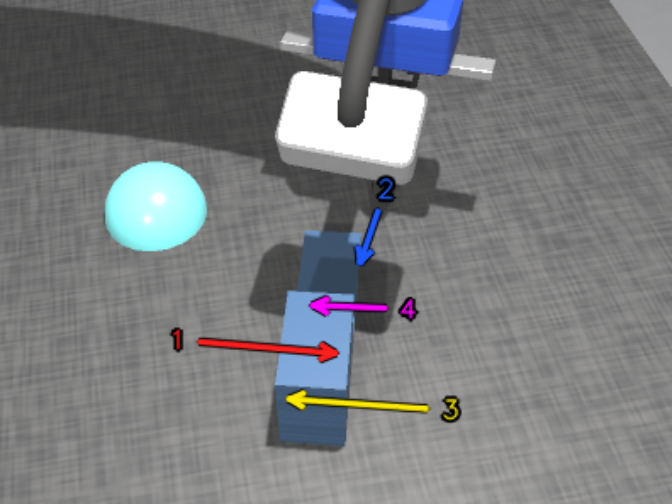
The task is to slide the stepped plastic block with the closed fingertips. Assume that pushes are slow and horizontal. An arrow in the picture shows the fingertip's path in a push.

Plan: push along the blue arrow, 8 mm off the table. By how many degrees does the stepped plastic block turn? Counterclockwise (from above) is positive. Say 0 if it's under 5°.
0
